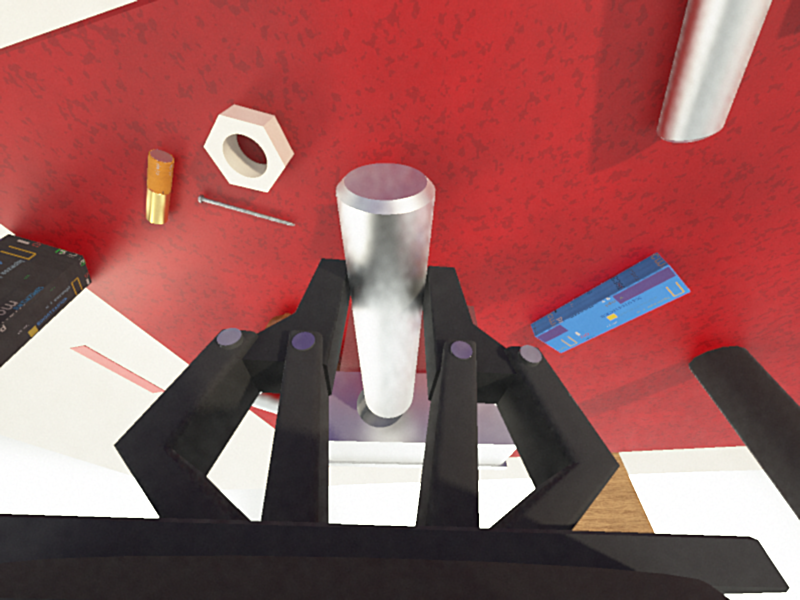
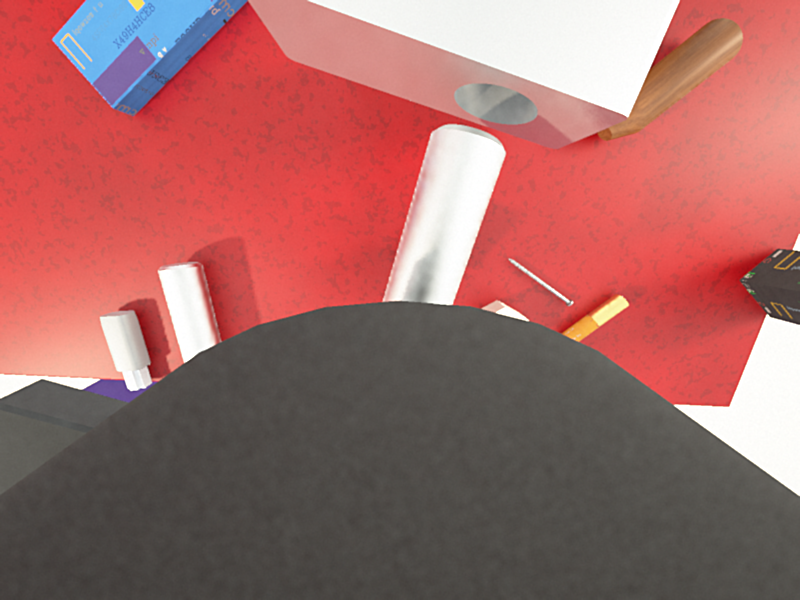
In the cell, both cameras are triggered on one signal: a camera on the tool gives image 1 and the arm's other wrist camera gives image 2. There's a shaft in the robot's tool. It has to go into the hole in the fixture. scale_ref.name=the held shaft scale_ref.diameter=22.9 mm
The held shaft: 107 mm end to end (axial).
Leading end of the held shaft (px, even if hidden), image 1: [389, 396]
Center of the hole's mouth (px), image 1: [381, 403]
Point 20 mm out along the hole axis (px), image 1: [380, 383]
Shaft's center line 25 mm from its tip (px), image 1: [388, 368]
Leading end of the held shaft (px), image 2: [470, 138]
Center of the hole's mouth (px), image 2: [494, 106]
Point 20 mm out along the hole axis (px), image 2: [471, 176]
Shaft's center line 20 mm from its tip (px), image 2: [448, 205]
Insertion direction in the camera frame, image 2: [0.28, -0.92, -0.25]
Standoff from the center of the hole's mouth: 10.4 mm
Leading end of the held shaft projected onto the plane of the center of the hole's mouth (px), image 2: [482, 100]
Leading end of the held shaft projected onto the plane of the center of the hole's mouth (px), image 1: [389, 405]
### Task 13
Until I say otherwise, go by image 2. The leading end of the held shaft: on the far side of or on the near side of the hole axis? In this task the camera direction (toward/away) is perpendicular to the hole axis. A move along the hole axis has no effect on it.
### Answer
Near side
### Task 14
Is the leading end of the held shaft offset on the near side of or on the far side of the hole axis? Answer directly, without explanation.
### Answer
Near side
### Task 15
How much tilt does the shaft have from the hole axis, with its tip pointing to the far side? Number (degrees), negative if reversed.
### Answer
0
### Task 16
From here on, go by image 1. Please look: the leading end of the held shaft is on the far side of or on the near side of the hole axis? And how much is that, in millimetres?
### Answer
1.5 mm to the near side
